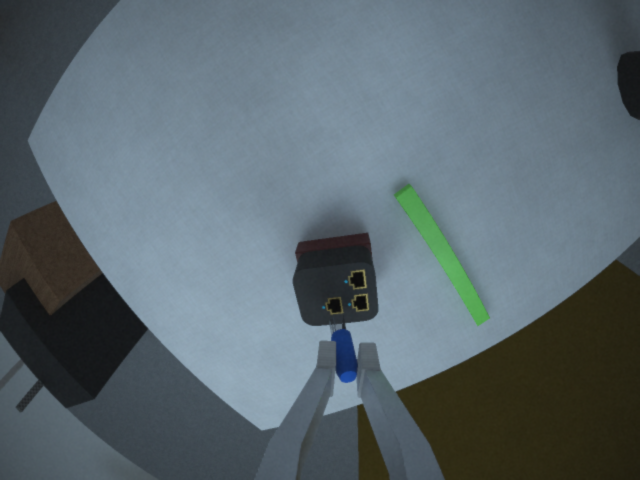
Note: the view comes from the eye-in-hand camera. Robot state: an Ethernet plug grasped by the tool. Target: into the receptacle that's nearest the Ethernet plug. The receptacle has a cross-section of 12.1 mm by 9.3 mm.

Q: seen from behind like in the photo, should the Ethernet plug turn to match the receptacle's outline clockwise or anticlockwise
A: anticlockwise
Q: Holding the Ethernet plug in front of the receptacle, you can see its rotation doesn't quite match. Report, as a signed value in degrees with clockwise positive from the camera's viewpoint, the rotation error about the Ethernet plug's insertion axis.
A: +12 degrees
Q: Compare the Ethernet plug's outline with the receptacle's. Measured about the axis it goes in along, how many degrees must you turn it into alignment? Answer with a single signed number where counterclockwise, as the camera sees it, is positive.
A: +12 degrees
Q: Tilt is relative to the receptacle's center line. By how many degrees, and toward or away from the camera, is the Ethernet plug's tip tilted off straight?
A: 6 degrees, toward the camera.
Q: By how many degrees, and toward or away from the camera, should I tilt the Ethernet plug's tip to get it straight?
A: 6 degrees, away from the camera.
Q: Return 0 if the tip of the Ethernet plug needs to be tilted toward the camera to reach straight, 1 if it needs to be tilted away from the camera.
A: 1
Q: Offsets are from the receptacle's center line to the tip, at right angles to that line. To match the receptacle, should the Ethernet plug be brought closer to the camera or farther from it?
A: Closer
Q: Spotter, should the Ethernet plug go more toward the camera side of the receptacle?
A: Yes
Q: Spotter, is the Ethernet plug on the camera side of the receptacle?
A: No
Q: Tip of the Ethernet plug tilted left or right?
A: Left
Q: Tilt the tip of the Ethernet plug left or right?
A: Right
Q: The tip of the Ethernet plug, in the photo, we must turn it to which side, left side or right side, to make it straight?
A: right
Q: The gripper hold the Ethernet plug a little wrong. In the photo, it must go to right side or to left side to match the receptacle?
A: Left side
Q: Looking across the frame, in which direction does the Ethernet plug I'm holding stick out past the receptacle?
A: To the right.
